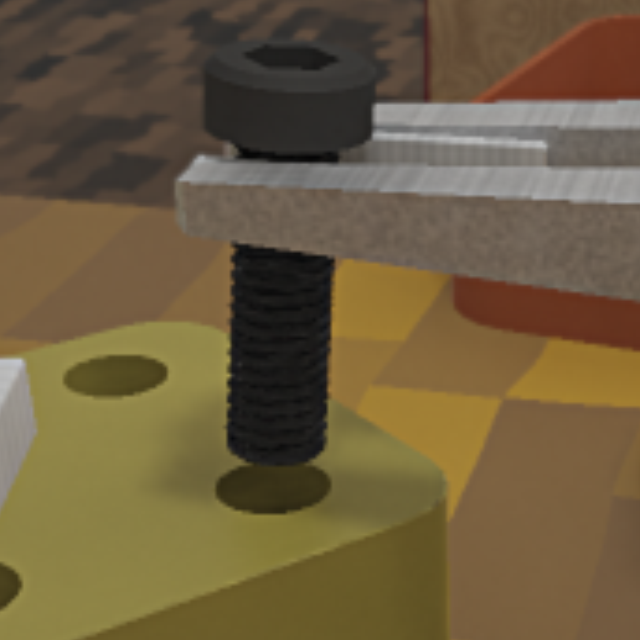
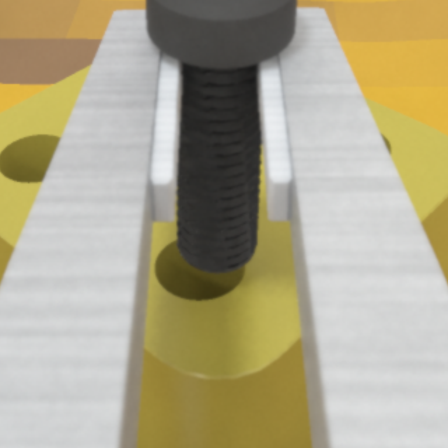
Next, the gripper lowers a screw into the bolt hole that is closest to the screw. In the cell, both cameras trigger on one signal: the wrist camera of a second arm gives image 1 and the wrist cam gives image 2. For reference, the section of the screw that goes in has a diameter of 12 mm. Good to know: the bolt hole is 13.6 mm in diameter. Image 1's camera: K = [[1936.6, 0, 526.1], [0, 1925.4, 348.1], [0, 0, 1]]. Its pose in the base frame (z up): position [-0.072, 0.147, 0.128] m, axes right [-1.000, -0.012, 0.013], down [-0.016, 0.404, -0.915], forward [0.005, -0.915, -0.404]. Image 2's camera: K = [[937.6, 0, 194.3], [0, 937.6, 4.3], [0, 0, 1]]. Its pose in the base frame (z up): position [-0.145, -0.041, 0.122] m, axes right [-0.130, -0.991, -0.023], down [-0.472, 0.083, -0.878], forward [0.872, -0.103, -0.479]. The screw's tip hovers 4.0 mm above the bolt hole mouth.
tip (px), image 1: x=275, y=445
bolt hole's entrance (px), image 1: x=273, y=486
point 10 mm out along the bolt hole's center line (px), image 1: x=269, y=409
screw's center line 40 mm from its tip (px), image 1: x=288, y=118
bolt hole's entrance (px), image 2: x=199, y=266
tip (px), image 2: x=217, y=244
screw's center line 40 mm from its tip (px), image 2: x=220, y=17
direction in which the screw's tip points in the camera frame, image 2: [0.00, 0.84, 0.54]
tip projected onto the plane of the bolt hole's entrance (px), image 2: x=217, y=264
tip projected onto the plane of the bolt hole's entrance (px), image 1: x=277, y=476

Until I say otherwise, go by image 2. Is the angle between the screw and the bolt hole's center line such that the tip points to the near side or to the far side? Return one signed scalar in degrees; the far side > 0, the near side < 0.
4

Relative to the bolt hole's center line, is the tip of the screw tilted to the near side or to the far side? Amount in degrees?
far side, 4 degrees

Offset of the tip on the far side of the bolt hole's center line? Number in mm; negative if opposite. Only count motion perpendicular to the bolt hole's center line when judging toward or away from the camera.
0.2

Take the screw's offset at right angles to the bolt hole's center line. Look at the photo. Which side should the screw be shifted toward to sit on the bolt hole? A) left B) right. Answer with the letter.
A

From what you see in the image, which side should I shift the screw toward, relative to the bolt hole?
The left

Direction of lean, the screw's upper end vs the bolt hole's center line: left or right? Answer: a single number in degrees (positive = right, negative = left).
1

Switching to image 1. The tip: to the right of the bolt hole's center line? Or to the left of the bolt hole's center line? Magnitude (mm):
right, 0.5 mm

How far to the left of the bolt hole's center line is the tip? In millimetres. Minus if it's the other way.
-0.5
